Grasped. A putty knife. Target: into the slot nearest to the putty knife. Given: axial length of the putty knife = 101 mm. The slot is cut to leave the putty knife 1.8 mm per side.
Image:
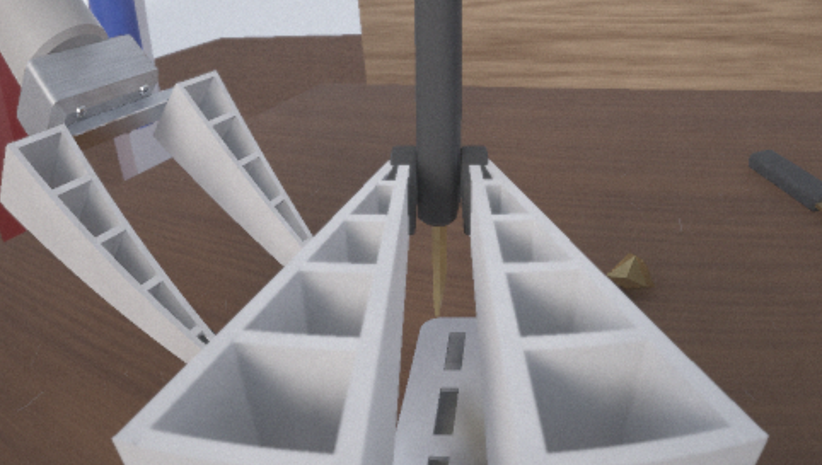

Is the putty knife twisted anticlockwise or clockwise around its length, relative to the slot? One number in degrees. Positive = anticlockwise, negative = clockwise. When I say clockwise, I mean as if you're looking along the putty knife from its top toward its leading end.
-1
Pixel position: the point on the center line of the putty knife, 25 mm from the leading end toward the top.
[440, 230]
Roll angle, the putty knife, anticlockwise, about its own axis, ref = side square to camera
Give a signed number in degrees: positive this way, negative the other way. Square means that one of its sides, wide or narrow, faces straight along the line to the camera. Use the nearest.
-7
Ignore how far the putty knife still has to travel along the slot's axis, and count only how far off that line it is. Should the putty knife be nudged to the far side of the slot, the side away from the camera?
Yes
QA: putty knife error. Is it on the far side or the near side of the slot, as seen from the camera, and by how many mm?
Near side, 4 mm
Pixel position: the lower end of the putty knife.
[440, 300]
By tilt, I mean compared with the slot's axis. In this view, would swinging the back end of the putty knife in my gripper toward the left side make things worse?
No
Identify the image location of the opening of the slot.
[455, 350]
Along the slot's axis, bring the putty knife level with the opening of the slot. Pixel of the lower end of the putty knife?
[446, 358]
